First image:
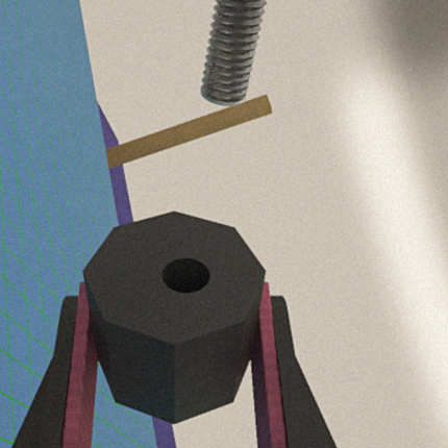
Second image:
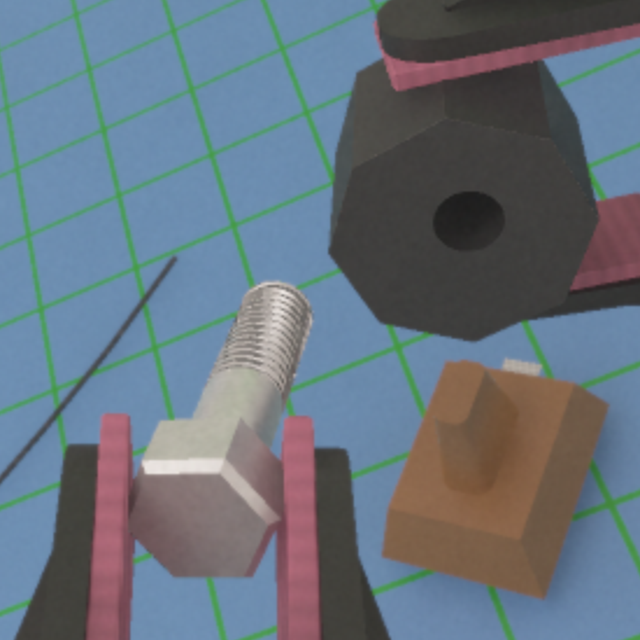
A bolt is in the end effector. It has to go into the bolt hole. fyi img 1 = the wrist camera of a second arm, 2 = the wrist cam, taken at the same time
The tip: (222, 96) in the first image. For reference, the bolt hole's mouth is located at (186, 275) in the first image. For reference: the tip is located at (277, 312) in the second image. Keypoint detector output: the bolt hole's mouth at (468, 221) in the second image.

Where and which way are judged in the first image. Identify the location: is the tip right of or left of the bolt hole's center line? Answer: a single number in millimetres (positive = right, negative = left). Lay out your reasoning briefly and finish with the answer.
Tip at (222, 96), bolt hole at (186, 275)
Gap along the axis ≈ 22.3 mm
Pushed straight in, it lands at (215, 200)
Its miss has a component of 26.3 px right
Scale that way ≈ 5.44 px/mm
Offset = 26.3 / 5.44 = 4.8 mm
So: +4.8
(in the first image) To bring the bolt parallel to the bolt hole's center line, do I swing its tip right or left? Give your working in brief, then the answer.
Tip at (222, 96)
10 mm back along its center line: (233, 36)
If it were straight, that would be at (226, 38)
The difference has a component of 7.6 px right
At about 6.4 px/mm, that's 7.6 / 6.4 = 1.2 mm
Its tail end leans asin(1.2 / 10) = 7° that way, so its tip points left
So: right
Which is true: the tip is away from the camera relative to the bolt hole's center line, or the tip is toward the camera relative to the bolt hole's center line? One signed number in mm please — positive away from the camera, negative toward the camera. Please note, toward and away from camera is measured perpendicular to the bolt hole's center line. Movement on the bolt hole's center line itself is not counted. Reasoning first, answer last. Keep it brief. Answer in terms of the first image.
The first image: tip at (222, 96), bolt hole at (186, 275)
The second image: tip at (277, 312), bolt hole at (468, 221)
Let g be the gap along the axis, d the offset away from the first image's camera, and s the offset to the right in the first image
s ≈ 4.8 mm
In the first image it looks 30.2 mm out along the axis: 0.69 g + 0.72 d - 0.02 s = 30.2
In the second image it looks -20.5 mm across the axis (right is positive): -1.0 d + 0.02 s = -20.5
Solving: g = 22.4 mm, d = 20.6 mm
So: +20.6
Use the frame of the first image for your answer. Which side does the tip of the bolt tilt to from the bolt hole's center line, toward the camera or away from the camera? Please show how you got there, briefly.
If it were straight, the bolt would be seen about 60° from end-on
It's seen about 67° from end-on
Its tail end leans 67 - 60 = 7° away from the camera, so its tip points toward the camera
So: toward
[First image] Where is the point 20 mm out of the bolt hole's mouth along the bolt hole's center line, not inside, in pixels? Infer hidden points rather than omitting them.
(187, 182)
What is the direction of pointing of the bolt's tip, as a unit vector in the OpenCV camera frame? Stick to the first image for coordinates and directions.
[-0.13, 0.75, 0.65]
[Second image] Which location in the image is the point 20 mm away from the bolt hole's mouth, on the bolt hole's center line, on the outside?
(476, 323)
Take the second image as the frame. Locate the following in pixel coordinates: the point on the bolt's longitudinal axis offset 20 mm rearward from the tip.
(237, 418)
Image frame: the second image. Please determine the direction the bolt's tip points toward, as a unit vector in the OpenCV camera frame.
[0.24, -0.53, 0.82]
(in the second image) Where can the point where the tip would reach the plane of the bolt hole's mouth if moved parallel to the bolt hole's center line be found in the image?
(290, 200)
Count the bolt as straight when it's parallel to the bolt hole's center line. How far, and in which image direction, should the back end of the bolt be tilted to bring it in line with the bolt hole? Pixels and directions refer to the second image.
7° to the right
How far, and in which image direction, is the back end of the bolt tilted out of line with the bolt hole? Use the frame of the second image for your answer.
7° to the left
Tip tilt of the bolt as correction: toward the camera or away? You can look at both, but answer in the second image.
As correction, the tip should be tilted 6° toward the camera.
